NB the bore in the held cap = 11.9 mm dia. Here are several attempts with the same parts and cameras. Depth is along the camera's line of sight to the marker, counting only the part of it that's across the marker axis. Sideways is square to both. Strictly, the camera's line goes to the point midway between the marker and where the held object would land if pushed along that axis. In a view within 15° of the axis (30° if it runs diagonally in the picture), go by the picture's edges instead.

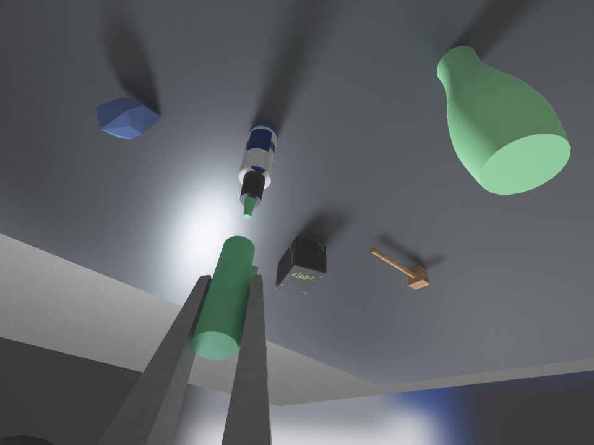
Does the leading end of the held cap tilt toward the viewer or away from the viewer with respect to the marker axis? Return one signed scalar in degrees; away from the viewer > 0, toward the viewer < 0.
17.4
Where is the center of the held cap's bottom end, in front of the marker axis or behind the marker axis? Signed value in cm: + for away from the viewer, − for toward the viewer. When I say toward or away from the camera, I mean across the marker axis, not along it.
0.2

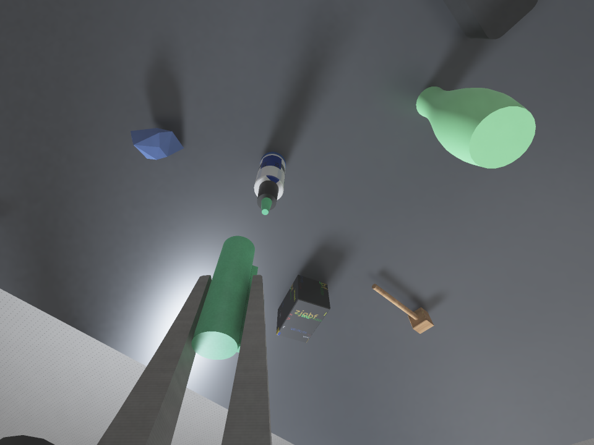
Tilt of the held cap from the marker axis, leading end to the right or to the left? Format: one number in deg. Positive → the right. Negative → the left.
-0.2
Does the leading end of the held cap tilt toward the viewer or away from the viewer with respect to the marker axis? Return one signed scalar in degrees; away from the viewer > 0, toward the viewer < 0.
-0.7
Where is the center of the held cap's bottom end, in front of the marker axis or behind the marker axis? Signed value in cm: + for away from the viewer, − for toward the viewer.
0.6

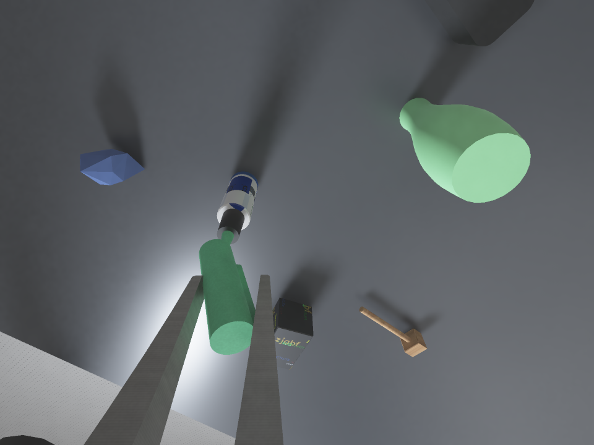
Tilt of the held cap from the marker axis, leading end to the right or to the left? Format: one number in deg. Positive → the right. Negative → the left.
-16.3
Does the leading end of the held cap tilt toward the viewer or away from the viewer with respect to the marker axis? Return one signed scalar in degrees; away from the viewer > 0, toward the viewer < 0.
10.5
